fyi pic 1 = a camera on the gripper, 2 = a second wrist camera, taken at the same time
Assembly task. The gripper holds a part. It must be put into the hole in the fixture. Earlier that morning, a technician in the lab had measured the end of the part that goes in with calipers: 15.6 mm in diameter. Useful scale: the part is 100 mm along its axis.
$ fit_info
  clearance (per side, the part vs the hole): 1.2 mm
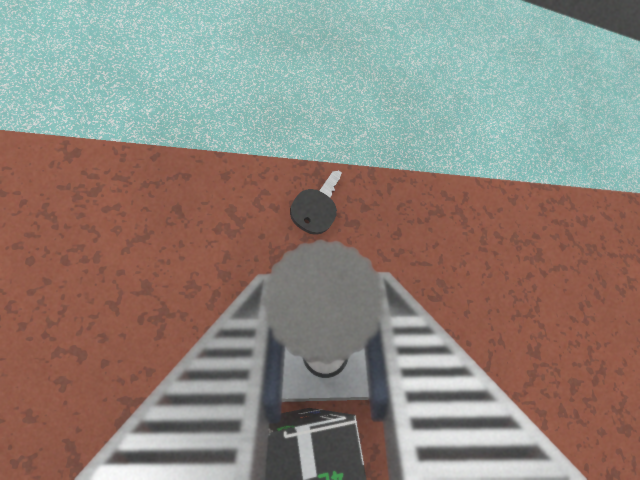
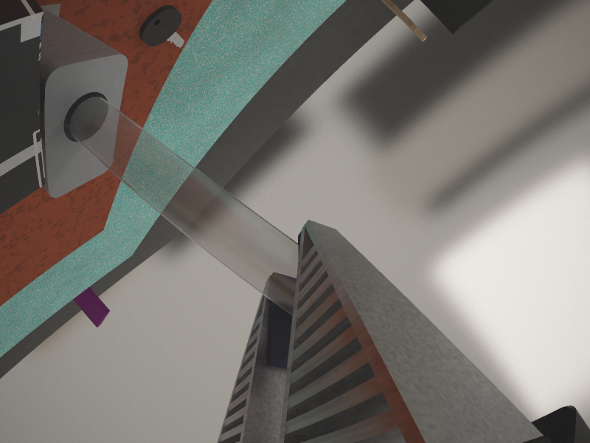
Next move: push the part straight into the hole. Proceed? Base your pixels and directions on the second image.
Yes. It's lined up and straight, so push it straight in.
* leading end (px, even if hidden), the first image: (325, 352)
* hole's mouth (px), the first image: (325, 353)
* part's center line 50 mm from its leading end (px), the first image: (324, 336)
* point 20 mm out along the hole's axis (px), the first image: (325, 348)
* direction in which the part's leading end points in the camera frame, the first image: [0.01, 0.34, 0.94]
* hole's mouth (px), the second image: (86, 117)
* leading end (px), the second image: (87, 117)
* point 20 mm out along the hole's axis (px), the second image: (122, 147)
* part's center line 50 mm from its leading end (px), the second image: (196, 205)
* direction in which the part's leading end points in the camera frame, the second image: [-0.81, -0.58, 0.07]
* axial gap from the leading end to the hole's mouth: 0.2 mm
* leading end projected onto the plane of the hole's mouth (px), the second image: (87, 117)
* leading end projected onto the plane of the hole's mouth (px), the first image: (325, 352)
